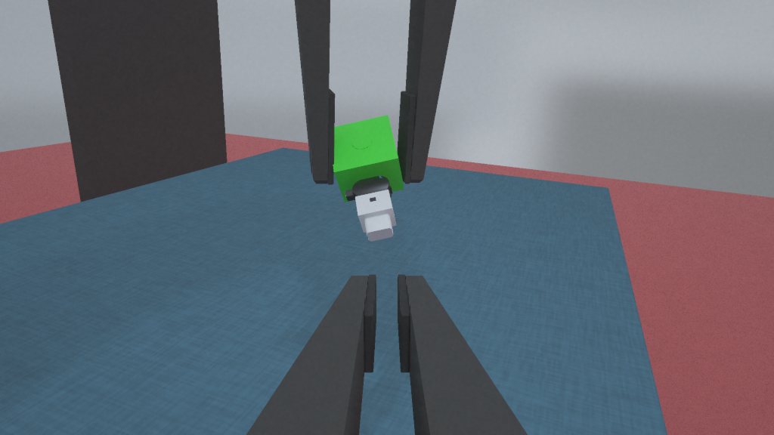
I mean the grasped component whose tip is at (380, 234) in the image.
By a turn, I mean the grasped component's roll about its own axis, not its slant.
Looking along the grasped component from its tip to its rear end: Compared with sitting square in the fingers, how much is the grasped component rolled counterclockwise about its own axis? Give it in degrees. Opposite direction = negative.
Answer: 18
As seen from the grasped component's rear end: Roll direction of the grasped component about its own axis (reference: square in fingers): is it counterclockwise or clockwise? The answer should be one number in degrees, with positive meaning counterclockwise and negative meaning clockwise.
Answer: -18
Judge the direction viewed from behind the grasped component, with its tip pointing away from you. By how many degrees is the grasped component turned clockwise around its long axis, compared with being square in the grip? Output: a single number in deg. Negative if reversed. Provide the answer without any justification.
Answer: 18
